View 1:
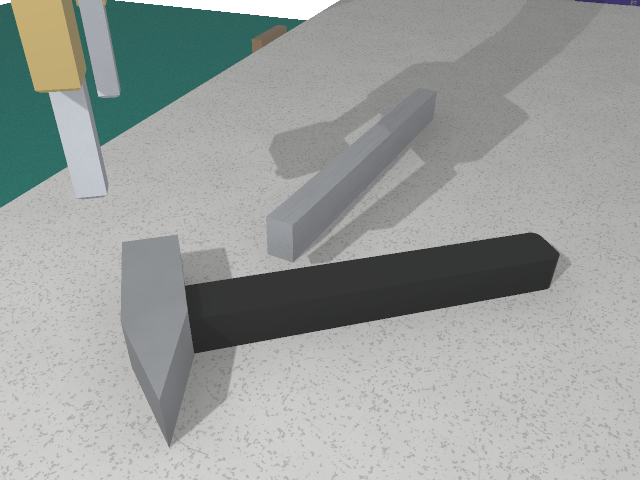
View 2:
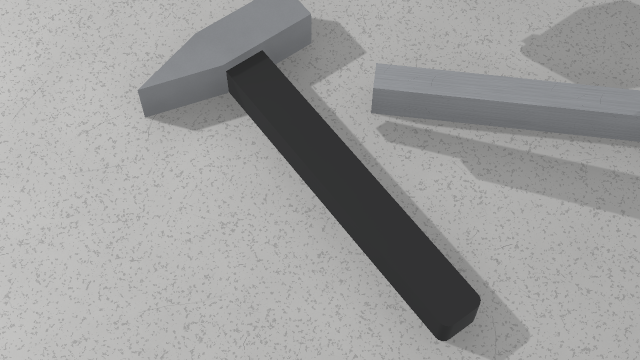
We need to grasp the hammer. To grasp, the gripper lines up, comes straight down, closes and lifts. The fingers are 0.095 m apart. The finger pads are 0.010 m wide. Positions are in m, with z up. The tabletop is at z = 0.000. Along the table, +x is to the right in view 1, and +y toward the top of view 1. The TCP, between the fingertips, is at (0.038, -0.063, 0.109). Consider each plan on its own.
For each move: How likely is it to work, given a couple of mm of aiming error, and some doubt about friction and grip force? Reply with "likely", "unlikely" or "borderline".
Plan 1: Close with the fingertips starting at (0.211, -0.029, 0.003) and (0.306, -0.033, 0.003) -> unlikely
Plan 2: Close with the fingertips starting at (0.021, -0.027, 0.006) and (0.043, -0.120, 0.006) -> unlikely
